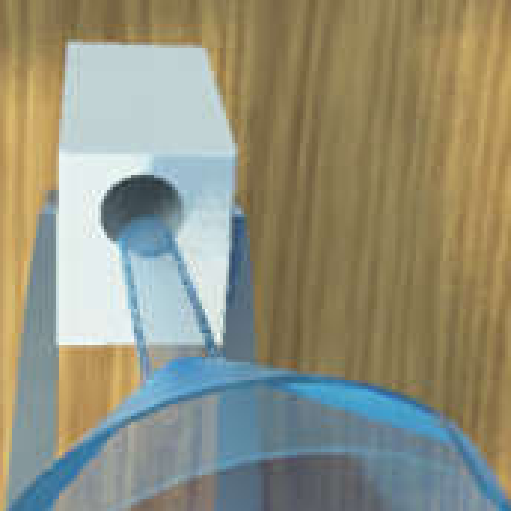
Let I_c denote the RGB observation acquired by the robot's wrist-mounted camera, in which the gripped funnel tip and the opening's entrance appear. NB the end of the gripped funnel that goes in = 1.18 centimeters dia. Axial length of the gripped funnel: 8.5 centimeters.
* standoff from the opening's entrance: 1 mm
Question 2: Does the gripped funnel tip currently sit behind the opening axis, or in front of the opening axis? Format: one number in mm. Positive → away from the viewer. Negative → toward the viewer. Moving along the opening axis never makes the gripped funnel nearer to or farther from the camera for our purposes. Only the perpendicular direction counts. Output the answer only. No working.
5
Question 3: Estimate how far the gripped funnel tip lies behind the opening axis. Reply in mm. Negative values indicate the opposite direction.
5
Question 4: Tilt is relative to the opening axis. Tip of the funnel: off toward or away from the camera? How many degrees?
Toward, 5°
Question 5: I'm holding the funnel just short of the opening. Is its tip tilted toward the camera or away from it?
Toward the camera.
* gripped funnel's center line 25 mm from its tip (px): x=170, y=329
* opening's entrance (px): x=142, y=213
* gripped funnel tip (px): x=146, y=241
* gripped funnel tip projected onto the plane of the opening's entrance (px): x=146, y=238
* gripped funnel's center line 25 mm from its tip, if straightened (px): x=153, y=317
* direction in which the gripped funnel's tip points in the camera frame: [-0.24, -0.45, 0.86]
